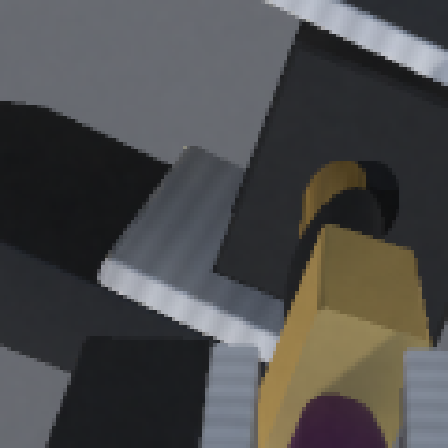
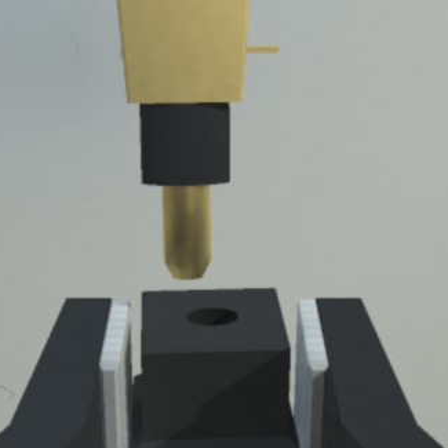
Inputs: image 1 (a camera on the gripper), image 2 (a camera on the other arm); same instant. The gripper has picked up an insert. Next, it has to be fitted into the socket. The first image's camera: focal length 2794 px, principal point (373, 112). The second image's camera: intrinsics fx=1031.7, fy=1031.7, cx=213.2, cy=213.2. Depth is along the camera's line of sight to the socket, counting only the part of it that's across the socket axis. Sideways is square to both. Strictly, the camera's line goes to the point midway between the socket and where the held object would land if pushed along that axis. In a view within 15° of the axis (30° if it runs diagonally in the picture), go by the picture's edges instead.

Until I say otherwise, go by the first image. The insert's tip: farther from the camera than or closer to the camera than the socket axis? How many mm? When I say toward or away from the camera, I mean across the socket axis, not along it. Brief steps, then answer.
The first image: tip at (335, 186), socket at (362, 204)
The second image: tip at (187, 277), socket at (212, 316)
Let g be the gap along the axis, d the offset away from the first image's camera, and s the offset to the right in the first image
s ≈ -2.1 mm
In the first image it looks -0.2 mm out along the axis: 0.39 g + 0.92 d + 0.01 s = -0.2
In the second image it looks 4.7 mm out along the axis: 0.88 g - 0.04 d + 0.47 s = 4.7
Solving: g = 6.3 mm, d = -2.9 mm
Answer: closer, 2.9 mm
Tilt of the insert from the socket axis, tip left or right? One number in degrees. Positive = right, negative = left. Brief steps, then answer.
Tip at (335, 186)
30 mm back along its center line: (329, 409)
If it were straight, that would be at (226, 373)
The difference has a component of 107.7 px right
At about 18.62 px/mm, that's 107.7 / 18.62 = 5.8 mm
Its back end leans asin(5.8 / 30) = 11° that way, so its tip points left
Answer: -11
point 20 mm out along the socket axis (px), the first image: (300, 318)
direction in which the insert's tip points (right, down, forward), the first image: [0.00, -0.37, 0.93]
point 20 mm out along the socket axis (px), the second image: (212, 165)
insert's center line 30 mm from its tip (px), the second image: (183, 24)
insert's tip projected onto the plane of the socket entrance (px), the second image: (188, 323)
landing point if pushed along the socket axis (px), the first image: (354, 154)
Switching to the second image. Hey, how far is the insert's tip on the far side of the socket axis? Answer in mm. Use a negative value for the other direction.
-1.8
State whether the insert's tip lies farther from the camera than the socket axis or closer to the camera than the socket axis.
closer
